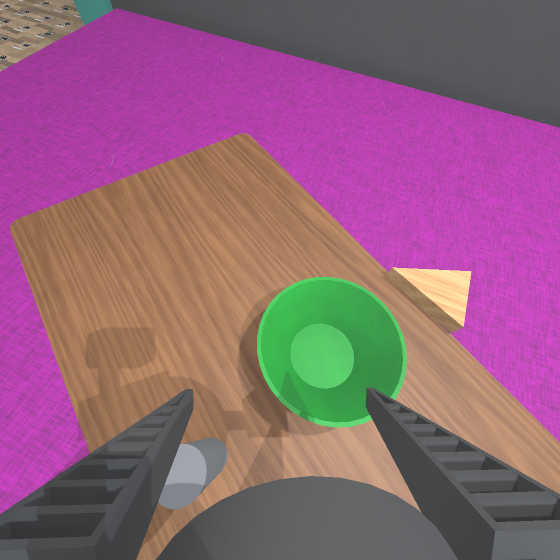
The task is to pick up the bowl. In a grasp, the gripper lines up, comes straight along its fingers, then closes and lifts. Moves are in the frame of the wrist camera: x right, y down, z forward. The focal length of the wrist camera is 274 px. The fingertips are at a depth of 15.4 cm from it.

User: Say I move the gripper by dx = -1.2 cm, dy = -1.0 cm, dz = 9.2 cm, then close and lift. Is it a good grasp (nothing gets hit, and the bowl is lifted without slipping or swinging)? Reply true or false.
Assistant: false

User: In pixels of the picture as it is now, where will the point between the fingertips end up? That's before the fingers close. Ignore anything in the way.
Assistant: (266, 343)

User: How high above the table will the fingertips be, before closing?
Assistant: 4.1 cm

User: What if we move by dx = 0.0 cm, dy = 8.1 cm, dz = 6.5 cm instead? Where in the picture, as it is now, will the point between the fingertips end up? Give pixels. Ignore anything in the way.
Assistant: (280, 463)

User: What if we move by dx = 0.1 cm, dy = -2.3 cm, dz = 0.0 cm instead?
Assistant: (283, 357)

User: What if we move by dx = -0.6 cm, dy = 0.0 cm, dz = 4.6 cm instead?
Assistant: (272, 371)

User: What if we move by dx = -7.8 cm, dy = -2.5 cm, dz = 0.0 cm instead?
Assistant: (142, 352)

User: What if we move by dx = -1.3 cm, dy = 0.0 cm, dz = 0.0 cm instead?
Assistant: (258, 398)

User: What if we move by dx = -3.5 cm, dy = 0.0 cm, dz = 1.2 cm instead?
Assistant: (223, 389)

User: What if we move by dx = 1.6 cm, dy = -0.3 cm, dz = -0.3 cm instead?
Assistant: (311, 394)

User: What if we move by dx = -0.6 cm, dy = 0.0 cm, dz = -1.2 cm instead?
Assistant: (270, 407)
